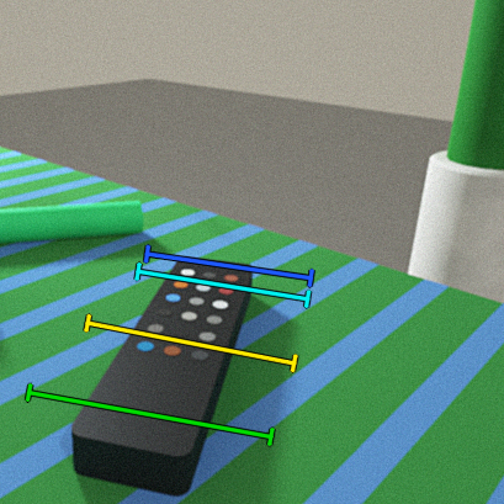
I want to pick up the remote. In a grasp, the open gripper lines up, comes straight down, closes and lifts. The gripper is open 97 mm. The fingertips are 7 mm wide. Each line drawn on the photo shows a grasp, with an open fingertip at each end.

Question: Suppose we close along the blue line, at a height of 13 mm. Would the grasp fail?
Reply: Yes
